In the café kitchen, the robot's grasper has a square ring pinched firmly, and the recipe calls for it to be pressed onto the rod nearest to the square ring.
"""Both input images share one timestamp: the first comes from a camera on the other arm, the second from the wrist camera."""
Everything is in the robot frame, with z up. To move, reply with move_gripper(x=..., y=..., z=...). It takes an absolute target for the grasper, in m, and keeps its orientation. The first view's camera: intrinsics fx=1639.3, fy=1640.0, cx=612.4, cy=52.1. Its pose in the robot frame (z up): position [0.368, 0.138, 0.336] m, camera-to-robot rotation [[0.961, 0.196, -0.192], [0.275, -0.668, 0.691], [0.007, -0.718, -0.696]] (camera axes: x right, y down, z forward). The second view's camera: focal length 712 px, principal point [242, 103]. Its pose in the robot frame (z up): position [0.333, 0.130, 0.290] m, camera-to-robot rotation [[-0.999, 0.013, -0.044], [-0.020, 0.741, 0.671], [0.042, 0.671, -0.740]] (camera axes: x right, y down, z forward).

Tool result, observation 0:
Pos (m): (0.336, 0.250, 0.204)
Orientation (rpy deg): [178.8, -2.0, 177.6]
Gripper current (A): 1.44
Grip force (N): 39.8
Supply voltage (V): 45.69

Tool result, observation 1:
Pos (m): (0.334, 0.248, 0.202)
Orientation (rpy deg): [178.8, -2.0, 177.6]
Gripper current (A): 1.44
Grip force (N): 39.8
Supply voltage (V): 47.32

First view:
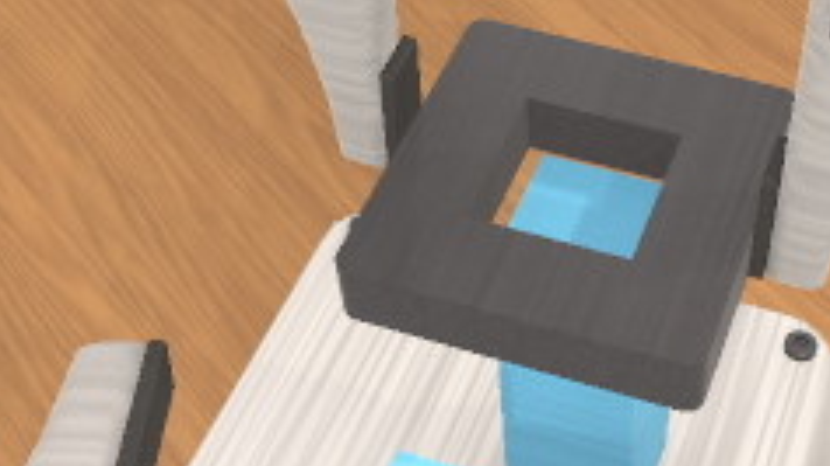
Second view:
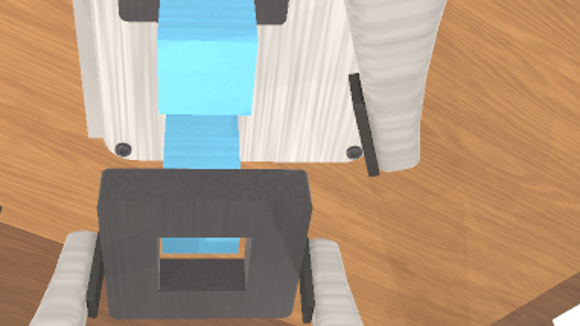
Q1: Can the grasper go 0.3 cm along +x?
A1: move_gripper(x=0.337, y=0.248, z=0.202)
